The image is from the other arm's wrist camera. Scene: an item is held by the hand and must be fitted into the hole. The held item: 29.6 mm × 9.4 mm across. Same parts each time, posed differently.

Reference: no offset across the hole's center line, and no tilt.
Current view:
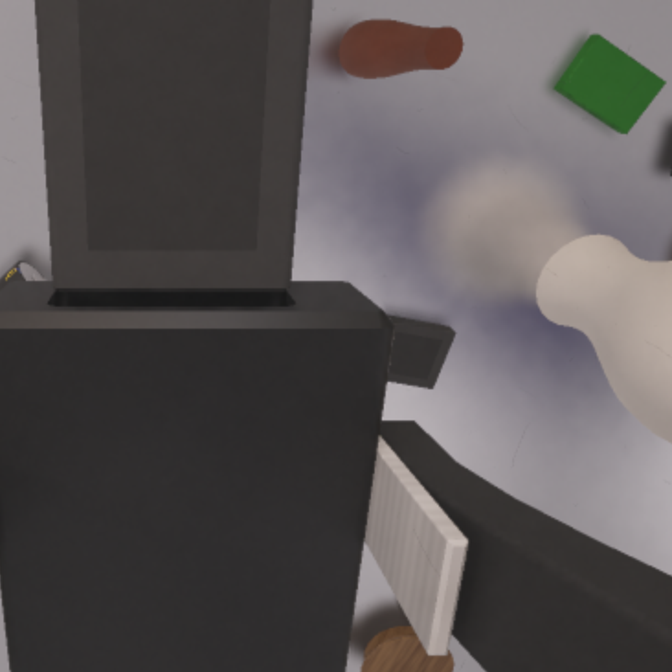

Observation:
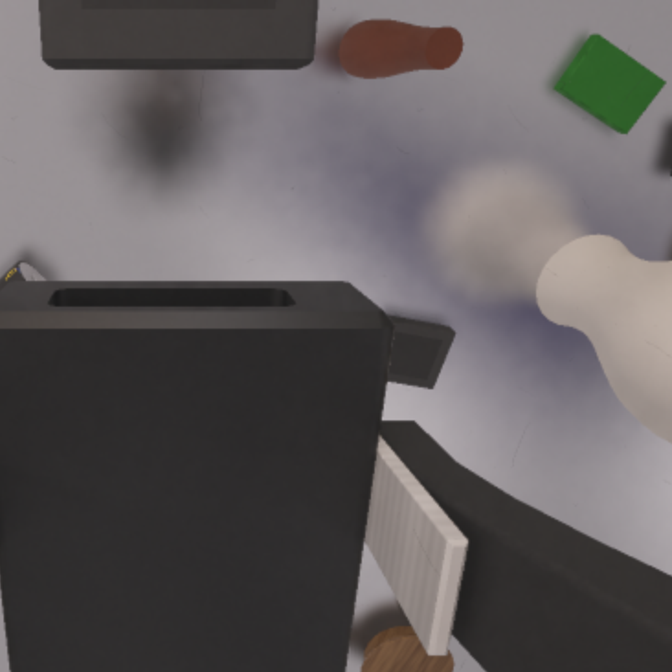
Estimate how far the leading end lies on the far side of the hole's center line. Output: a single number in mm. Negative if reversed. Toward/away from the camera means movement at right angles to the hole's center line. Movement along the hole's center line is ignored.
-0.5
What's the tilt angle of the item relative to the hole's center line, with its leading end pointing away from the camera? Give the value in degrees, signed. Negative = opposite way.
0
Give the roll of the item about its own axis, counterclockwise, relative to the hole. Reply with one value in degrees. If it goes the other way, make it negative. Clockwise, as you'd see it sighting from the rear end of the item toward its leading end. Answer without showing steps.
0
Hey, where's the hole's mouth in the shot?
[171, 297]
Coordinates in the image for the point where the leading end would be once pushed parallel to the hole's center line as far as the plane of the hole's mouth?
[175, 297]

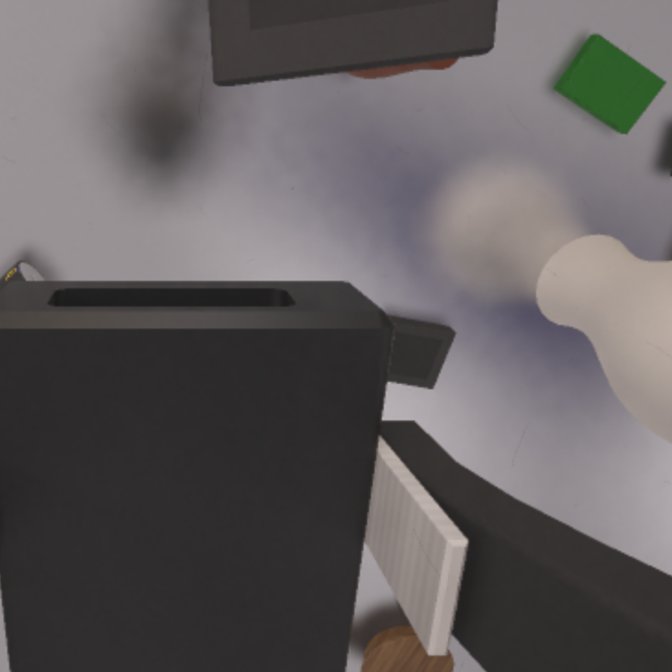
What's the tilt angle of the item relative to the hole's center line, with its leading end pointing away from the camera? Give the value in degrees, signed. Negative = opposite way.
2
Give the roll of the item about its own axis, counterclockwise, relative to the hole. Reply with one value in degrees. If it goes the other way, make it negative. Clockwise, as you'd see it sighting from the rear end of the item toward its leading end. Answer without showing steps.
-17
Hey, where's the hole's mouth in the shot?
[171, 297]
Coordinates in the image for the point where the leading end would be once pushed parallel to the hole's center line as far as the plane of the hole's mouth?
[325, 298]

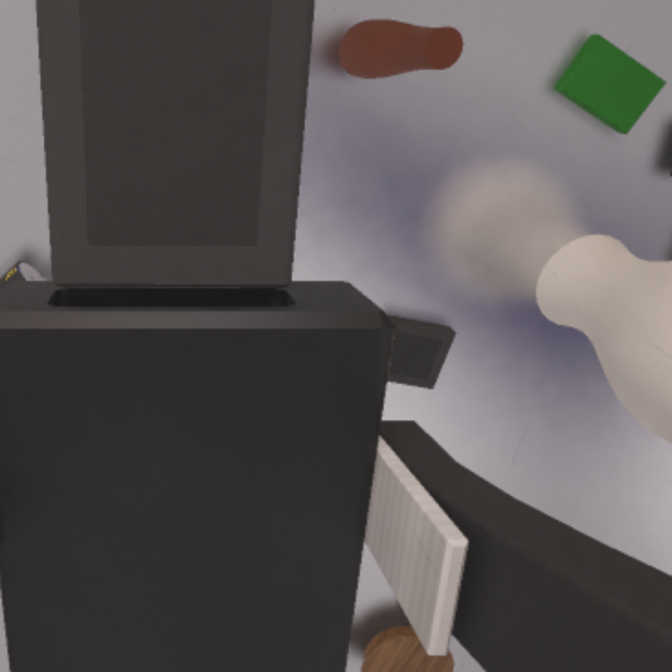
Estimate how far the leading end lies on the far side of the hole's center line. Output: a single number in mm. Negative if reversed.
-0.1
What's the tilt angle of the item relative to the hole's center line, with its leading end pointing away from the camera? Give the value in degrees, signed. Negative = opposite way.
0
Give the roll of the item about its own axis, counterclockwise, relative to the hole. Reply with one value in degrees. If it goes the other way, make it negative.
0
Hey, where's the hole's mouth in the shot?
[171, 297]
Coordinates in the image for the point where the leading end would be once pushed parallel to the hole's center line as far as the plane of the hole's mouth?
[171, 297]

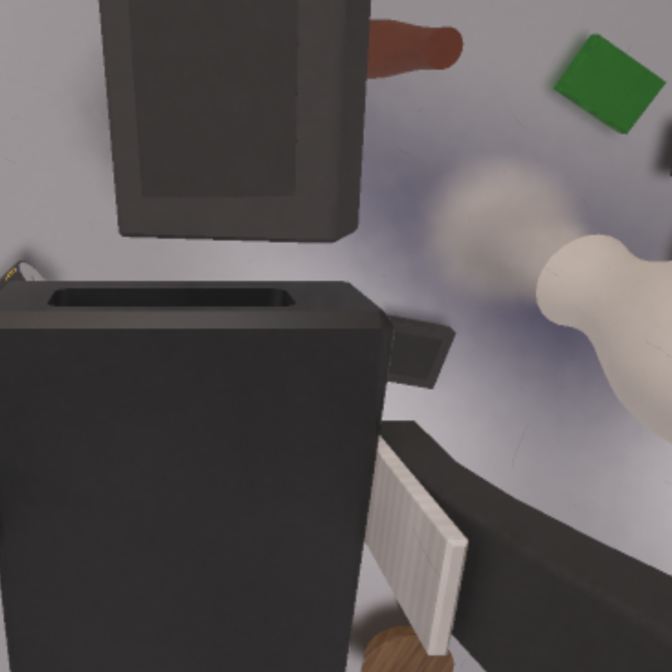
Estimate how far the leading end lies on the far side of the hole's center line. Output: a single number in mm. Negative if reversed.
0.8
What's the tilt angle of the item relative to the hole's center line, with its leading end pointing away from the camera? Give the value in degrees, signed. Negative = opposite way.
1
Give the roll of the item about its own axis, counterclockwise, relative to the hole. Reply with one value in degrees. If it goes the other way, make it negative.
-32
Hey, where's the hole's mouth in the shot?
[171, 297]
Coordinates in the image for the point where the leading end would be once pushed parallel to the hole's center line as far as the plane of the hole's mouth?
[230, 296]

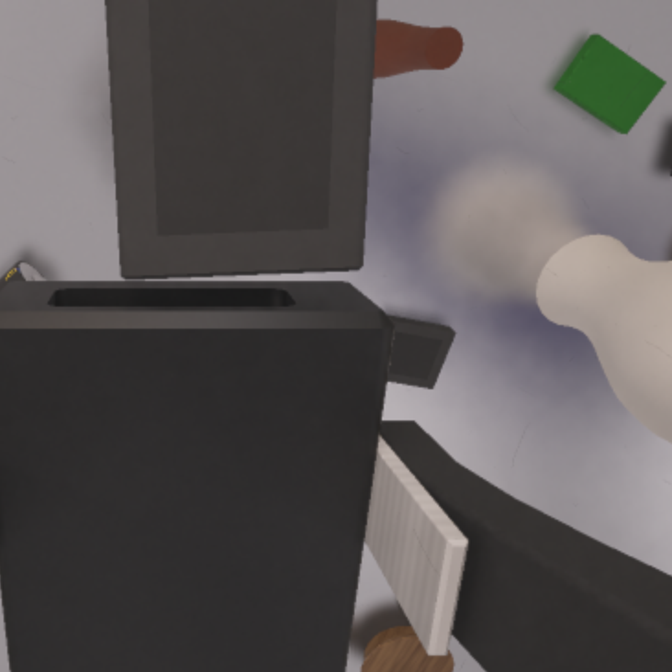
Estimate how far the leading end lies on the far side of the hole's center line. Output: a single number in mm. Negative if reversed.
-0.2
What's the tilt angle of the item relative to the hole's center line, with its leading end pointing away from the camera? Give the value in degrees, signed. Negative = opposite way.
-6
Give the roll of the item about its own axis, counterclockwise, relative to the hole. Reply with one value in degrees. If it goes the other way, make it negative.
0
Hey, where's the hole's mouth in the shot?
[171, 297]
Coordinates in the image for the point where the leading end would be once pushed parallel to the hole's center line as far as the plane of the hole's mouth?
[237, 298]

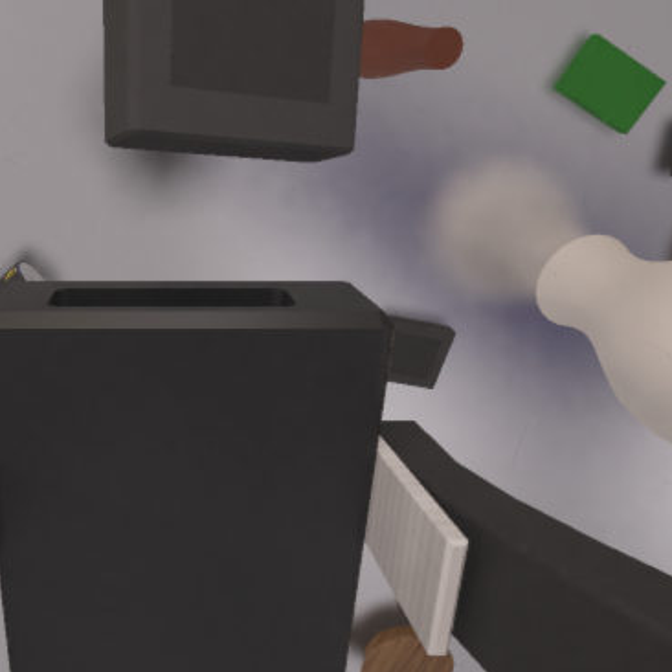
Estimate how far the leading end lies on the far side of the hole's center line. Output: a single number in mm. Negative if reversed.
0.4
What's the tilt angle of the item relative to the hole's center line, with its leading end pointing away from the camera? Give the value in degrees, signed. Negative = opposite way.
-11
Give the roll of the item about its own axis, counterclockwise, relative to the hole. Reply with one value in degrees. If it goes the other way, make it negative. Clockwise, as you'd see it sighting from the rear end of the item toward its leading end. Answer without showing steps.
23
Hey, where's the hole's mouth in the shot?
[171, 297]
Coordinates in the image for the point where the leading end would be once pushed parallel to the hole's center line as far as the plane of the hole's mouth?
[226, 296]

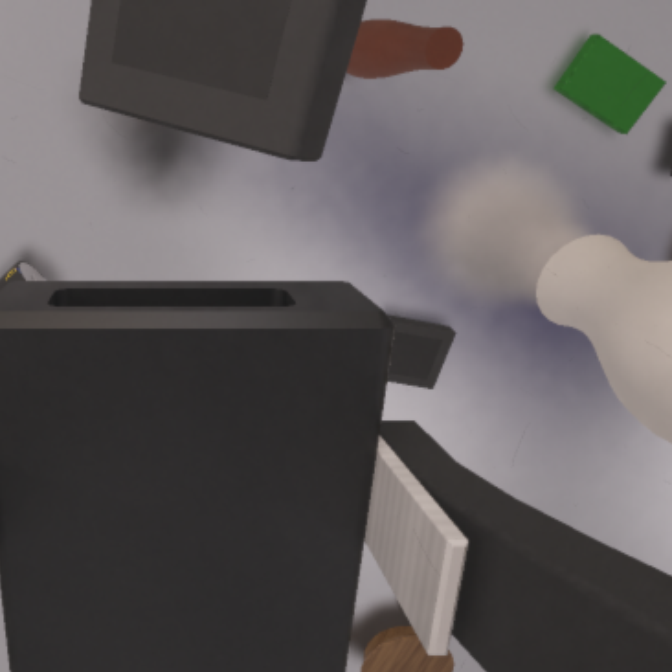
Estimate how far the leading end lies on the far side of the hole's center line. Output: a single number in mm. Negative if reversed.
0.7
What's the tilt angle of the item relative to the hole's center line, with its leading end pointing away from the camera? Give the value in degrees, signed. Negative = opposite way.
4
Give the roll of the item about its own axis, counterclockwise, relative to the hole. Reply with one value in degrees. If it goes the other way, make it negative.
-31
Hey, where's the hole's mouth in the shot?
[171, 297]
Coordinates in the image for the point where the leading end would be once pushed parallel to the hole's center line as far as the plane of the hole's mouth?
[192, 295]
